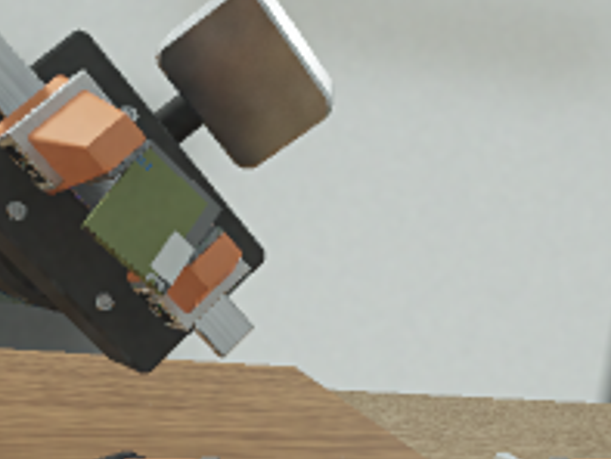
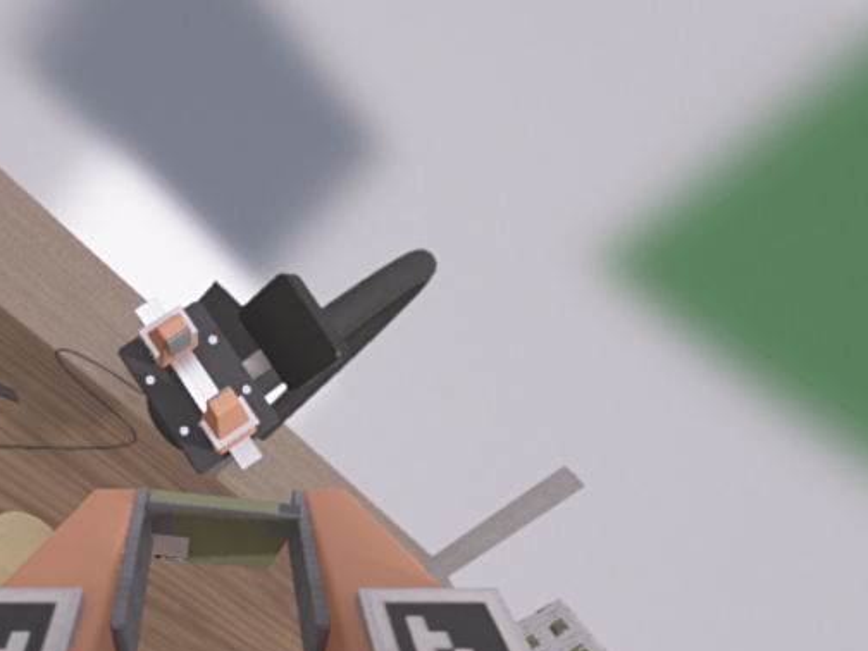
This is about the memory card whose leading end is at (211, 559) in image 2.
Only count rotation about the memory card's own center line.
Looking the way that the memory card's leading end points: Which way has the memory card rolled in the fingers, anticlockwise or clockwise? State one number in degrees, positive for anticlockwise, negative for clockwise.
-4.5
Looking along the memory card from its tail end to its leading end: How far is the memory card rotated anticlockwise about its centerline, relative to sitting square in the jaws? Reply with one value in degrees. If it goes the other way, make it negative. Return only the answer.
-4.5
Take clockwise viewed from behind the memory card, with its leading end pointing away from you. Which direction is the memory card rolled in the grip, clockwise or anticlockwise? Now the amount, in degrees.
4.5° clockwise
